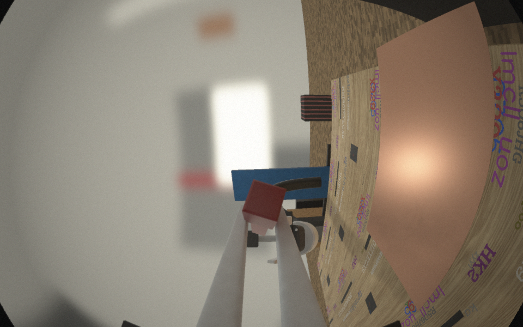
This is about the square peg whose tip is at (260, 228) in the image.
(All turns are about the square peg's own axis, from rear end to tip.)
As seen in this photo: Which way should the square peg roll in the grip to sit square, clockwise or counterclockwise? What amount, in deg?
counterclockwise, 17°
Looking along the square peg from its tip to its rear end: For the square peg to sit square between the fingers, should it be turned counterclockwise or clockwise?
clockwise
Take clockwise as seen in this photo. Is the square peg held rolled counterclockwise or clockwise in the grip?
clockwise
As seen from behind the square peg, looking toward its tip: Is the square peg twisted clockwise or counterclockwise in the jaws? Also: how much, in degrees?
clockwise, 17°
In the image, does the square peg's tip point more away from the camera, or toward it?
away
